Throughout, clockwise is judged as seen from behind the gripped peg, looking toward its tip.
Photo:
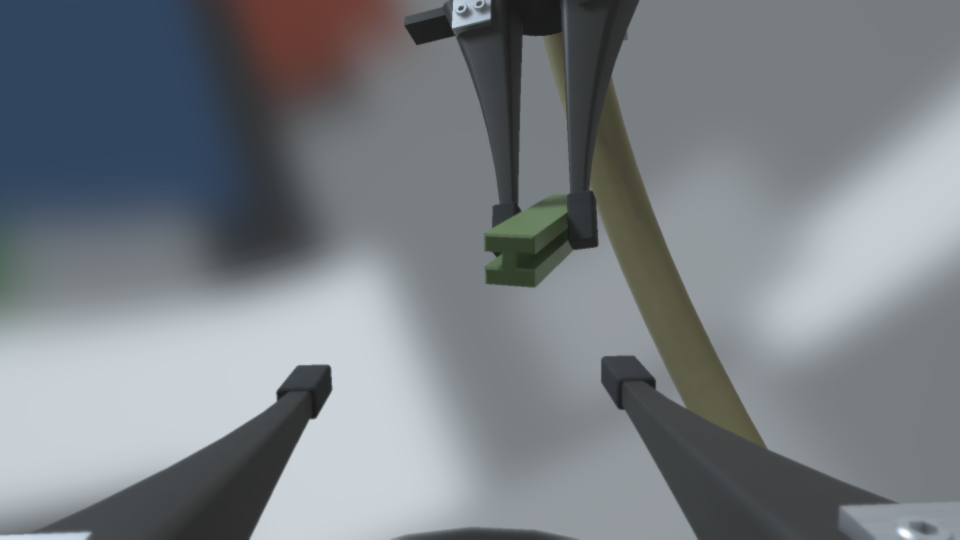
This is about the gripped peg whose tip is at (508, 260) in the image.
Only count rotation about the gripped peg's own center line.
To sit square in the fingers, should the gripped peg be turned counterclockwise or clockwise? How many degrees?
Clockwise, 9.5°
